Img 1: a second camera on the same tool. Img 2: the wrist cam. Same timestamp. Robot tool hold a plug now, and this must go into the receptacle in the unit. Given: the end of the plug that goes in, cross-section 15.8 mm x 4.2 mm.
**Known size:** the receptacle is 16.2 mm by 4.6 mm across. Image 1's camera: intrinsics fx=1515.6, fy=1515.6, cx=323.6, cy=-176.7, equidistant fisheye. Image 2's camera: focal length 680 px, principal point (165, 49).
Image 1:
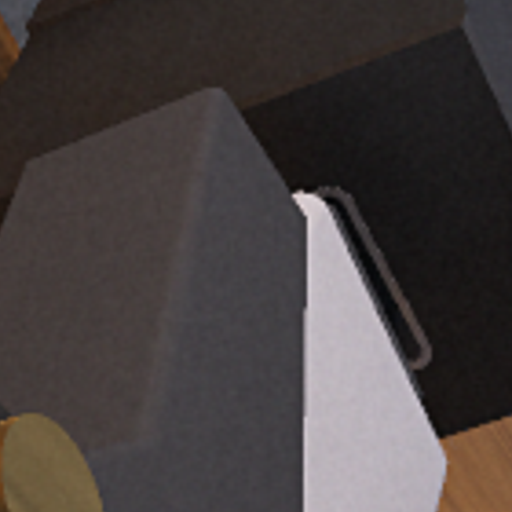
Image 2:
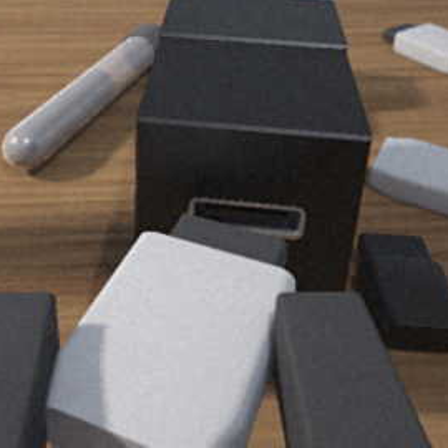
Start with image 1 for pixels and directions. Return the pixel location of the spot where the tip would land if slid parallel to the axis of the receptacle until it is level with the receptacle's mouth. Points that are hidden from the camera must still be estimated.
(355, 265)

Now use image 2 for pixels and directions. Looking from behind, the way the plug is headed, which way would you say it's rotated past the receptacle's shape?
Counterclockwise.

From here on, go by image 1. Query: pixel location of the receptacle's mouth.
(354, 288)

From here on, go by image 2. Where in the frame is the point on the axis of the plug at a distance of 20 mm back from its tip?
(180, 338)

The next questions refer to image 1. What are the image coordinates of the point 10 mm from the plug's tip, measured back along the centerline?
(325, 366)

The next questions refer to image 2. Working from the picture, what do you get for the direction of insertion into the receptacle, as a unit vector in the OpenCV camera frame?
[0.11, -0.40, 0.91]

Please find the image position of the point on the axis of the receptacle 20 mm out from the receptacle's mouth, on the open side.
(244, 318)

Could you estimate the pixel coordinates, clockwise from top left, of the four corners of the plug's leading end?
(182, 211), (288, 239), (286, 263), (182, 234)

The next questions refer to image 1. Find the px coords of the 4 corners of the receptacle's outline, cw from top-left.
(277, 213), (337, 191), (427, 358), (370, 376)

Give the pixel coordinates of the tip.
(352, 311)

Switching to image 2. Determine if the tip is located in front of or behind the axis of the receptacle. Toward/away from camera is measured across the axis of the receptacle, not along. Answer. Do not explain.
in front

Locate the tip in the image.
(233, 236)

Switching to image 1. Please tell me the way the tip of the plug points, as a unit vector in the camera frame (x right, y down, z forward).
[0.18, -0.05, 0.98]

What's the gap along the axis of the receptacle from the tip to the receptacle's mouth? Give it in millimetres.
6 mm

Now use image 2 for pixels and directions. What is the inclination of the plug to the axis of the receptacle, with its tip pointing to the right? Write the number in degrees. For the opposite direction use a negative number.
17

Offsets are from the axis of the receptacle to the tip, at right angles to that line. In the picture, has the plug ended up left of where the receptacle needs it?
Yes

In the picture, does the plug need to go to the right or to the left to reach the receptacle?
It needs to go to the right.

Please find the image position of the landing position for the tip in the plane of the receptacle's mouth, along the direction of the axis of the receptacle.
(234, 212)

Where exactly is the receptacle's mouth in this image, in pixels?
(246, 218)
